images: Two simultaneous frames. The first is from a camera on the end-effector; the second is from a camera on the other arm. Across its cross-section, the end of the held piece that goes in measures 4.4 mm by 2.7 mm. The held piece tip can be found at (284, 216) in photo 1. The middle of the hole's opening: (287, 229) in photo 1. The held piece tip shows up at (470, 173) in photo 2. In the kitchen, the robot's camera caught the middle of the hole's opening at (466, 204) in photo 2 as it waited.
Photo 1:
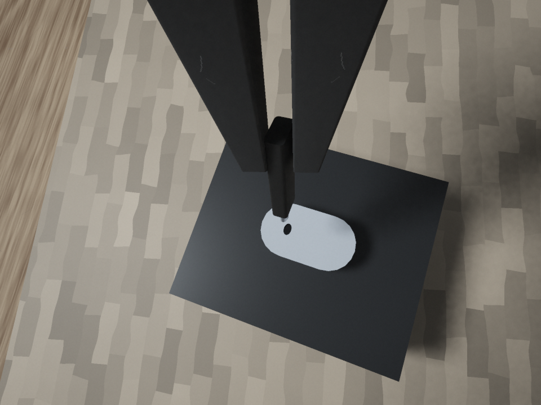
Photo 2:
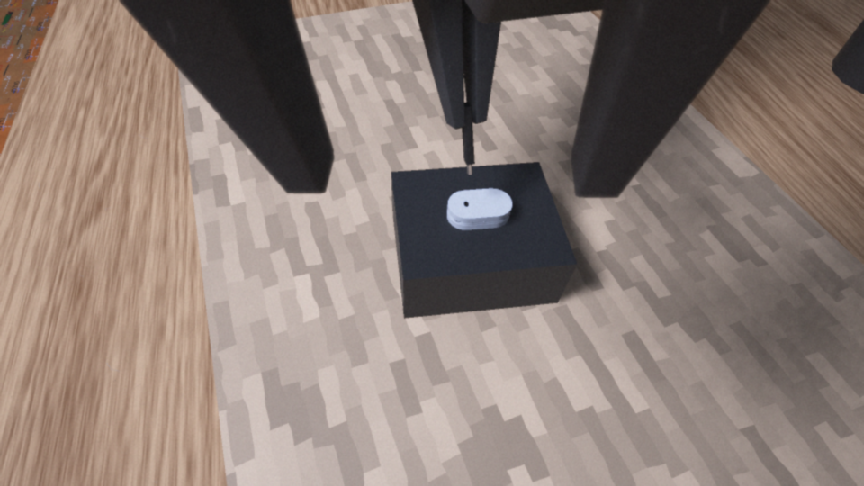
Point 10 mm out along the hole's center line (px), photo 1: (286, 226)
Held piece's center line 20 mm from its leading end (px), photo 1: (282, 179)
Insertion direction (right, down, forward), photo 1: [0.11, 0.20, 0.97]
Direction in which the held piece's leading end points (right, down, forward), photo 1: [0.07, 0.55, 0.83]
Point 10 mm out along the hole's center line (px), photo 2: (468, 192)
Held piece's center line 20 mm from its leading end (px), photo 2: (467, 138)
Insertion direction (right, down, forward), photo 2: [-0.04, 0.59, 0.80]
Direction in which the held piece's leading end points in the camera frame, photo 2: [0.10, 0.83, 0.54]
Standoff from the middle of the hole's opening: 24.6 mm
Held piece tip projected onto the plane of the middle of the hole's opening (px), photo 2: (465, 202)
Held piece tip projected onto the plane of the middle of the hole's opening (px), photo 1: (288, 226)
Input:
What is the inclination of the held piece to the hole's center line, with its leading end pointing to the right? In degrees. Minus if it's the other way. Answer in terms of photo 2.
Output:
+10.8
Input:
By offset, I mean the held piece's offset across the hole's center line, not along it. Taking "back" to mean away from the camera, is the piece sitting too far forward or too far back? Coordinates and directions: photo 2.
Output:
too far back
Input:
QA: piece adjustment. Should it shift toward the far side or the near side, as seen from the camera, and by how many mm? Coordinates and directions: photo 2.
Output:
Near side, 1.3 mm
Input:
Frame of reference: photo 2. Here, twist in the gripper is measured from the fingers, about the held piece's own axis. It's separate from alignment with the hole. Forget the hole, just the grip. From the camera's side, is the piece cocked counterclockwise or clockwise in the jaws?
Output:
clockwise
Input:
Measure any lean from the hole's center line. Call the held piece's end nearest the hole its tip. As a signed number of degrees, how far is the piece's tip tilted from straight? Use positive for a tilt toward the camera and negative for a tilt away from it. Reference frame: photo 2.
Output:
+19.3°
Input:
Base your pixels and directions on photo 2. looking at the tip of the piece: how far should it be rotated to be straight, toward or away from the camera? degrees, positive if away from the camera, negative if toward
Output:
+19.3°
